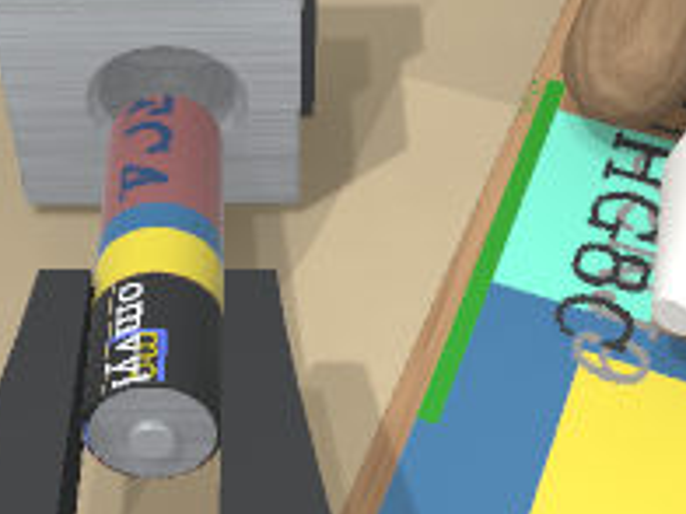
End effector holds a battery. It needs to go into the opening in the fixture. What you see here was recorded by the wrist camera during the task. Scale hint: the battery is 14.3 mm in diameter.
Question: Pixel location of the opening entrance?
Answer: (167,103)
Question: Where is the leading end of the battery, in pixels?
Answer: (166,140)
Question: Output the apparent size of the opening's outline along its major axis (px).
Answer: 137 px
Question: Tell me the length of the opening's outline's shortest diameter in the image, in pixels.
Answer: 93 px
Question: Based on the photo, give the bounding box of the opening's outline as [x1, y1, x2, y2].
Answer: [98, 55, 234, 148]
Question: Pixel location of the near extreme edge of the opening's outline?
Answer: (169,55)
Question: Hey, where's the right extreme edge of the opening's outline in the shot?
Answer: (235,107)
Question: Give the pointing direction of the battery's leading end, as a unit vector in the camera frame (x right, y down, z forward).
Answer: [-0.01, -0.63, 0.77]
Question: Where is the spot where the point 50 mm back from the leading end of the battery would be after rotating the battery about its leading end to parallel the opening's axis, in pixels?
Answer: (150,496)
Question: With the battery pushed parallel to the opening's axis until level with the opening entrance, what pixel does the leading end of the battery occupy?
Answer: (166,125)
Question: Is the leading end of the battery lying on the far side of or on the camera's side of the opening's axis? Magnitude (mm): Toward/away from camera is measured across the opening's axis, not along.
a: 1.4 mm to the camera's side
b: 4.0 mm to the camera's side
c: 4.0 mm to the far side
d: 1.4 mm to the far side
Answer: c
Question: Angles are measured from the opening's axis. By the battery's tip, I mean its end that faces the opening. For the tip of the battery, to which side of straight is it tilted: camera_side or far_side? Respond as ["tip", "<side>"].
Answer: ["tip", "far_side"]
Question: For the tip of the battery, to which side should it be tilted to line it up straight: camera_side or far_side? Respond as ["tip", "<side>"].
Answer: ["tip", "camera_side"]
